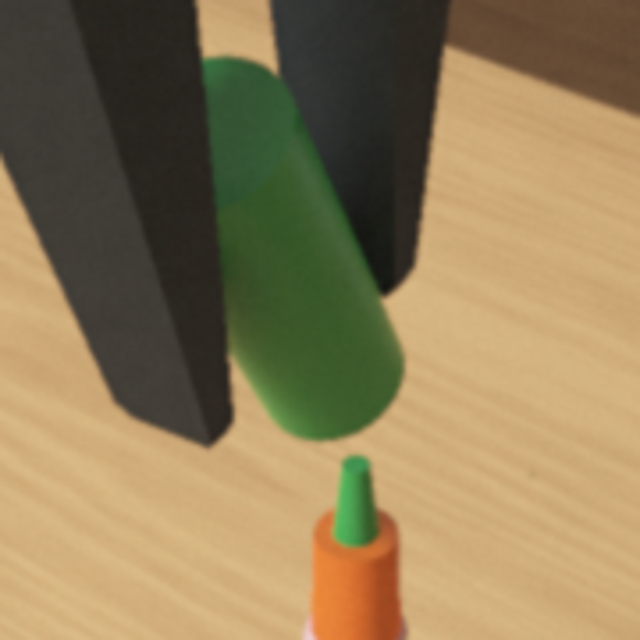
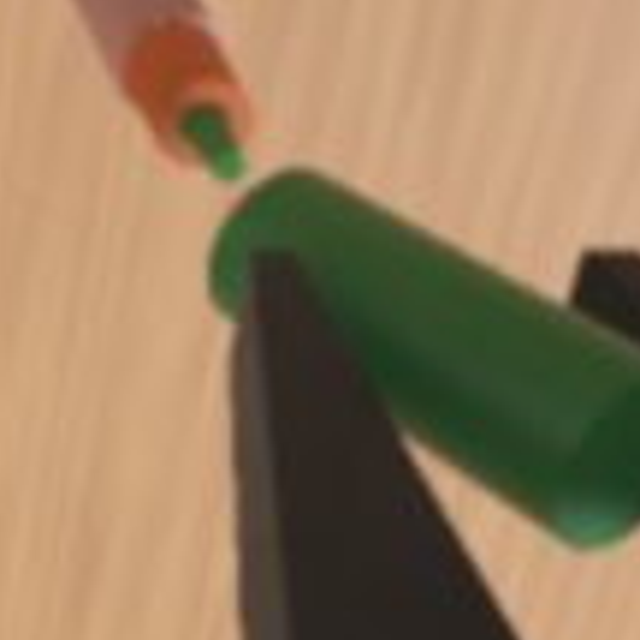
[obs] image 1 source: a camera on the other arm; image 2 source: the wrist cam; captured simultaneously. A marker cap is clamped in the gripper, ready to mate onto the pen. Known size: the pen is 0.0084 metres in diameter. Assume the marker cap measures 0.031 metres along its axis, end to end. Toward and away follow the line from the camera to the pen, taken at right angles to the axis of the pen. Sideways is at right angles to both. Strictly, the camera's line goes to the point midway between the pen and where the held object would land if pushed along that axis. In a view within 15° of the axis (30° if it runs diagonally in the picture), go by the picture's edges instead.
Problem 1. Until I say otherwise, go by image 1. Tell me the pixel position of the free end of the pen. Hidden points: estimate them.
x=356, y=463
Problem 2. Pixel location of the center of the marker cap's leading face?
x=332, y=375
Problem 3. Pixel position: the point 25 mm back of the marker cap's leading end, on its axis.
x=232, y=187
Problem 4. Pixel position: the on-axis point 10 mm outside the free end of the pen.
x=356, y=365
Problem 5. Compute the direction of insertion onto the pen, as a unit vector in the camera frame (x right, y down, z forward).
[0.00, 0.67, 0.74]
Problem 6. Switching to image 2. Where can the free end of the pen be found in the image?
x=229, y=168
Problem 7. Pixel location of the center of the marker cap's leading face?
x=271, y=244
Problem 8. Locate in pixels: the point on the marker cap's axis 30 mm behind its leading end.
x=622, y=458
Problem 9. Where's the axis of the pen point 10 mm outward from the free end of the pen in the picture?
x=264, y=231
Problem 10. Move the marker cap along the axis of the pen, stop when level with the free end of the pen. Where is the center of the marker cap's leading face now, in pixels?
x=240, y=187
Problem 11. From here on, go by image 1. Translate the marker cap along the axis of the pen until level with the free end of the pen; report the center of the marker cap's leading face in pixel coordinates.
x=333, y=463
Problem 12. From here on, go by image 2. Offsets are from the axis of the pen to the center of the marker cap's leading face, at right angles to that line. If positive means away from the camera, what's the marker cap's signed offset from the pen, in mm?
+1.9 mm
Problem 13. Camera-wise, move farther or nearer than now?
Nearer
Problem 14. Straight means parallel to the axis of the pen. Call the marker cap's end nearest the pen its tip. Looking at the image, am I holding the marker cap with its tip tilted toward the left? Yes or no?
Yes
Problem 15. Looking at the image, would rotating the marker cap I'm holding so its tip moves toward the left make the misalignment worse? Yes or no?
Yes
